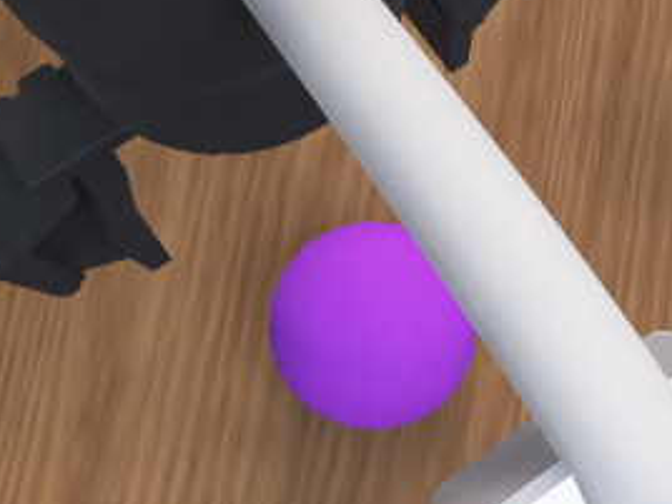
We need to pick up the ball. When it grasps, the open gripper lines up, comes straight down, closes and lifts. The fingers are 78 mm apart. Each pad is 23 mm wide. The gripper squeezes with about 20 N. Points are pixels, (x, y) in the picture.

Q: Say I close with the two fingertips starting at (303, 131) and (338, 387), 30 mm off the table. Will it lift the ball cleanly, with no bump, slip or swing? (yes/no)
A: no
